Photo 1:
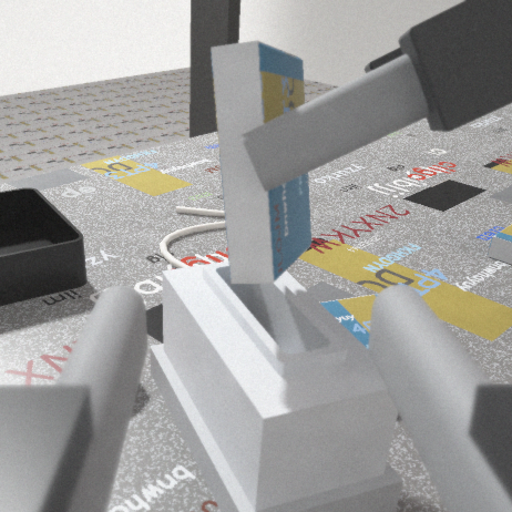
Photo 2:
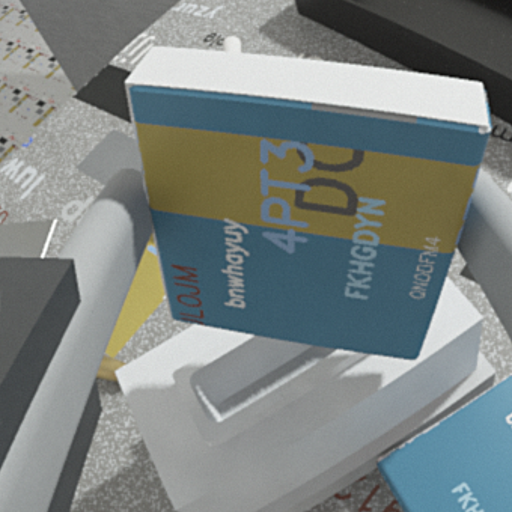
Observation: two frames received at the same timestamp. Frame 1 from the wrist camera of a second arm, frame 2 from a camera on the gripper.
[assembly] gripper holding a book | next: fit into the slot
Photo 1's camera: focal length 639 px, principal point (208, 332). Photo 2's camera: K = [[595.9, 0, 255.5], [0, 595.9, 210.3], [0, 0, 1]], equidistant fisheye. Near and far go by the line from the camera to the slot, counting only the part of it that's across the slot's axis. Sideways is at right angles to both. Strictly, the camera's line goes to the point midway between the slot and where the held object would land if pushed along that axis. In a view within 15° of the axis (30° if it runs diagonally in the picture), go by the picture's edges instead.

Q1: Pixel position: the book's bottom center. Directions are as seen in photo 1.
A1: (275, 262)

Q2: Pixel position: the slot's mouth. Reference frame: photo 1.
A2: (267, 303)

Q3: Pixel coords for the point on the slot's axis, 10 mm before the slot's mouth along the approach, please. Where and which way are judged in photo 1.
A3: (269, 282)

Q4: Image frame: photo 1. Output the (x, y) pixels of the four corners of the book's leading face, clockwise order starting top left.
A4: (231, 283), (276, 247), (310, 245), (273, 282)

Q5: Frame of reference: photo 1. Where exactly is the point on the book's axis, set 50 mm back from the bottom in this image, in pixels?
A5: (267, 139)

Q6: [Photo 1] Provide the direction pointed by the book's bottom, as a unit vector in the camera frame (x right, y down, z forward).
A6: [0.09, 0.95, 0.29]

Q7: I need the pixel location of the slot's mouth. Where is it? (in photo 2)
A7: (298, 340)

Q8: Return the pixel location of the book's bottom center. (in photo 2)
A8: (297, 319)

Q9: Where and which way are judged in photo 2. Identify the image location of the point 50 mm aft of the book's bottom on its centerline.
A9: (304, 194)

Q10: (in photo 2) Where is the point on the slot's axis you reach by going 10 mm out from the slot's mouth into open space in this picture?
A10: (292, 327)

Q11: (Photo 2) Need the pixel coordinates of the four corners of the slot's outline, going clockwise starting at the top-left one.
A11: (185, 376), (378, 257), (414, 299), (211, 426)

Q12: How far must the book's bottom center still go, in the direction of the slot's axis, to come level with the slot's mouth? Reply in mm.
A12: 18.0 mm

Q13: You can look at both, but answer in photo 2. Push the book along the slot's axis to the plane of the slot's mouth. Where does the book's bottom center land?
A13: (309, 344)

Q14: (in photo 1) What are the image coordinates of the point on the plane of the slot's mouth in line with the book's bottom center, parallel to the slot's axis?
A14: (272, 299)

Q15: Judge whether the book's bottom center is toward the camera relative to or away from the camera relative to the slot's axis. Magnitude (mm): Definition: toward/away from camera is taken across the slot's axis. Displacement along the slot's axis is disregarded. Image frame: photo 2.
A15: Toward, 2.9 mm

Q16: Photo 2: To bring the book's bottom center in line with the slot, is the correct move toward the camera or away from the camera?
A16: Away

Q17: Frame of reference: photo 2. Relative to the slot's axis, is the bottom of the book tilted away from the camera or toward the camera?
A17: Toward

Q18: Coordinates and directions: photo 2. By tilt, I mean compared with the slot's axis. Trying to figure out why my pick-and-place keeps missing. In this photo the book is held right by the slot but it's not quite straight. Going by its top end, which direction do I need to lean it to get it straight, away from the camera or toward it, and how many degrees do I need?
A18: Toward the camera, 3°

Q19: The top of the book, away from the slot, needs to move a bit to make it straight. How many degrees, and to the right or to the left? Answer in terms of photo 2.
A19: 17° to the left

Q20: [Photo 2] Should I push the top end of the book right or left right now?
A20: Left

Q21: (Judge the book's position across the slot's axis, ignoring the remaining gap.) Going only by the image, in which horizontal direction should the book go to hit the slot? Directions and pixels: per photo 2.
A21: Leftward

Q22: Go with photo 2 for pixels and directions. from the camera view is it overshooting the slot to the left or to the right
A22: to the right

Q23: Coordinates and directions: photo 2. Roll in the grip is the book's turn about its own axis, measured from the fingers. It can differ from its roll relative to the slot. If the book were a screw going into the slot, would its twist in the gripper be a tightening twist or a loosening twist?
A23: It would be a tightening twist of 12 degrees.

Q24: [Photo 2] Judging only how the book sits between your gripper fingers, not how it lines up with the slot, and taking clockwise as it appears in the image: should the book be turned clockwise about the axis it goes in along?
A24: No

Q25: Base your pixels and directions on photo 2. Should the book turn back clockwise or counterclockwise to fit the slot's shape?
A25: counterclockwise

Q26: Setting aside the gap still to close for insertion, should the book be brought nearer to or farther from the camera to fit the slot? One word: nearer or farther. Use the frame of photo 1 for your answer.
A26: nearer

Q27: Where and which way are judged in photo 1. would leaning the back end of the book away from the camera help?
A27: no

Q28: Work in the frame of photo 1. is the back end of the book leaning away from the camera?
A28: yes
